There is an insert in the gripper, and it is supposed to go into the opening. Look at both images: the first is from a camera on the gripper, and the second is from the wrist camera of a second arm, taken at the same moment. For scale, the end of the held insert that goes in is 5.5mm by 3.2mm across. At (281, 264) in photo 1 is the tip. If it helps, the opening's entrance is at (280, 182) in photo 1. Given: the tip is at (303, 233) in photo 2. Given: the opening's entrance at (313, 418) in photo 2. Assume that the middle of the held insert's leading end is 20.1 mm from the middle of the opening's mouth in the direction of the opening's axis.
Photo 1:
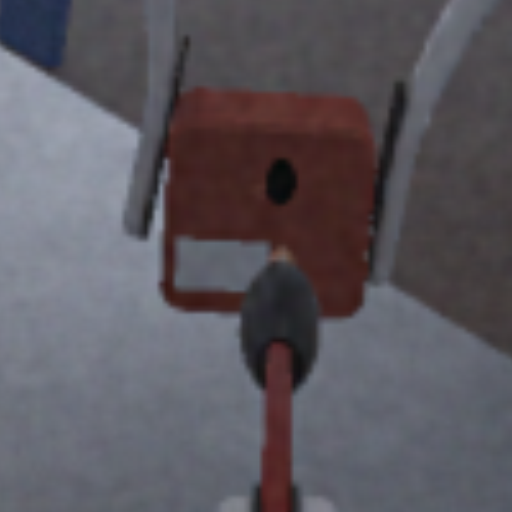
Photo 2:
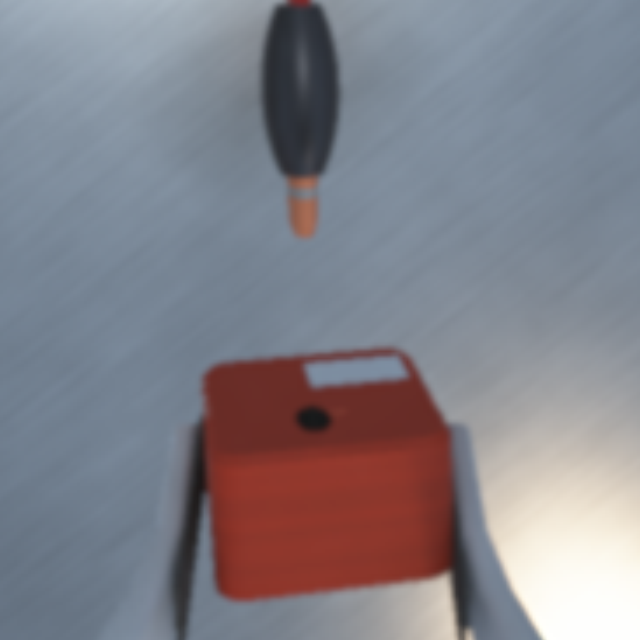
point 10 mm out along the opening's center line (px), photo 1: (282, 208)
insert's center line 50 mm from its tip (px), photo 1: (276, 507)
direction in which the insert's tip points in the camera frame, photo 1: [-0.01, -0.25, 0.97]
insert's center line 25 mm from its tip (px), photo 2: (298, 3)
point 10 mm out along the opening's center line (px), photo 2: (310, 332)
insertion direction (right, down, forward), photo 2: [0.03, 0.99, 0.17]
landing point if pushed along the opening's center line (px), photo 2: (309, 406)
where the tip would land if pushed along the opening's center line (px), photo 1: (279, 206)

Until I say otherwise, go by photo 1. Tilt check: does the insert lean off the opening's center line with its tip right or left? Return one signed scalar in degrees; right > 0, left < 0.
+1

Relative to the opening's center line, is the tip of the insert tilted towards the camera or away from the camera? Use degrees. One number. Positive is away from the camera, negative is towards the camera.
-3

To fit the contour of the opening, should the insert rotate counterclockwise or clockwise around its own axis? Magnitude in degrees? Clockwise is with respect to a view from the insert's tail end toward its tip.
Unclear from this view: probably between 8° clockwise and 21° counterclockwise. A closer look or another angle would help.

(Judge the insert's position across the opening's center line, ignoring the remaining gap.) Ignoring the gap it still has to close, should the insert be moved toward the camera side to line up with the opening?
Yes

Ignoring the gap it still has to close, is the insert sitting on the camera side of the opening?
No

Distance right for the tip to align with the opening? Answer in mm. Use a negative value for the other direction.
+0.3
